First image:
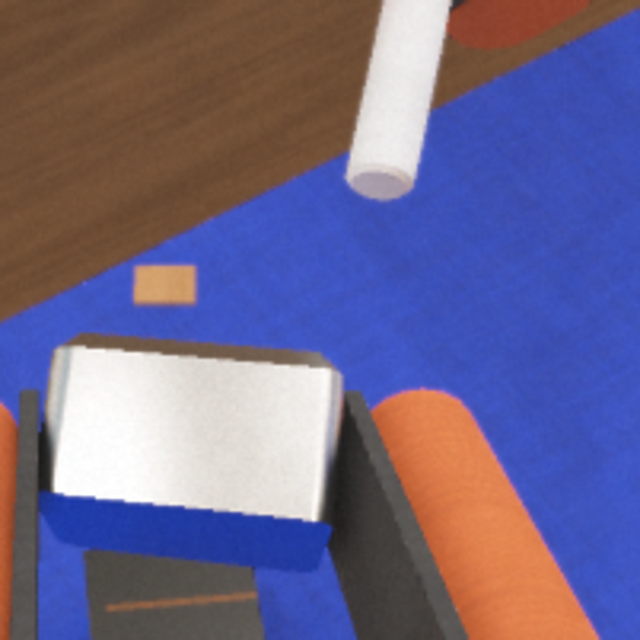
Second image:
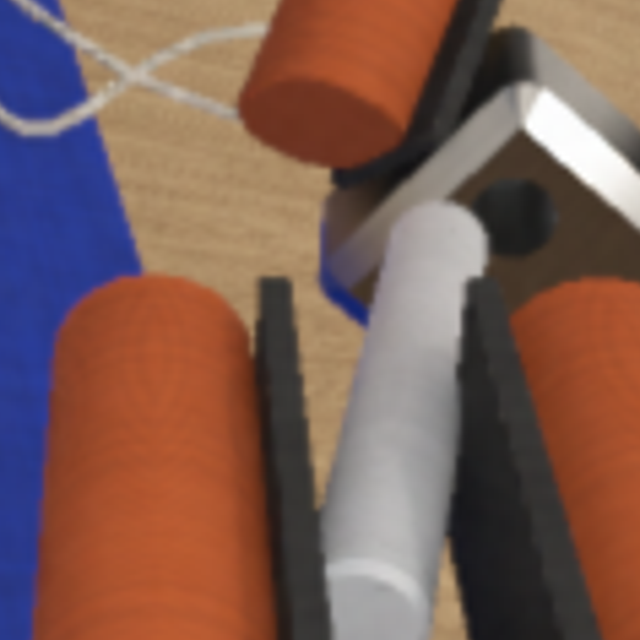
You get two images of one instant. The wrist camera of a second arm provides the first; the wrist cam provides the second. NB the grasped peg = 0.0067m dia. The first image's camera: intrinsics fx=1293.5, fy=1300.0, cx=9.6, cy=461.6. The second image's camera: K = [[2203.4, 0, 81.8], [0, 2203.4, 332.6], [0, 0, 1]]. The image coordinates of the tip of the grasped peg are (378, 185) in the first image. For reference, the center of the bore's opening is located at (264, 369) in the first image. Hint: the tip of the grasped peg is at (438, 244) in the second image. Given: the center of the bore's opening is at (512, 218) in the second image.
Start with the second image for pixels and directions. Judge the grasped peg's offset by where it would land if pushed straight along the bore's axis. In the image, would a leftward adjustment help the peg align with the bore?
No

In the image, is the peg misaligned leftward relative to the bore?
Yes

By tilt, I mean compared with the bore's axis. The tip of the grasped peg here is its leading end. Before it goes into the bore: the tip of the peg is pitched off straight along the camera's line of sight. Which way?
Away from the lens

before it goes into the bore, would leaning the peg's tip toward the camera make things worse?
no

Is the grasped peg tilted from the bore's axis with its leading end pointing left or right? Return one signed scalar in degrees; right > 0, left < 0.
5

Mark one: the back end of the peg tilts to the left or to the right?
left

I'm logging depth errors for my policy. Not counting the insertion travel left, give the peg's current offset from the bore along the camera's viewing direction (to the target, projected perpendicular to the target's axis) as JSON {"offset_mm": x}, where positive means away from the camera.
{"offset_mm": -7.5}
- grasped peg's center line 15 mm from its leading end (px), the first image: (405, 56)
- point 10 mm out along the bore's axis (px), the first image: (273, 274)
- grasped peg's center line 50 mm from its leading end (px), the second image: (366, 601)
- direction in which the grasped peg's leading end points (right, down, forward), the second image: [0.21, -0.39, 0.90]
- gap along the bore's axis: 20.2 mm
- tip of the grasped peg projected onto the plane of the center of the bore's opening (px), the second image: (431, 138)
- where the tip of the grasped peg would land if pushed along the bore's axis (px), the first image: (362, 375)

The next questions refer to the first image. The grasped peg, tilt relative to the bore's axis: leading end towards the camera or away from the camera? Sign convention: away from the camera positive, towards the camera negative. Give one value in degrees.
-1
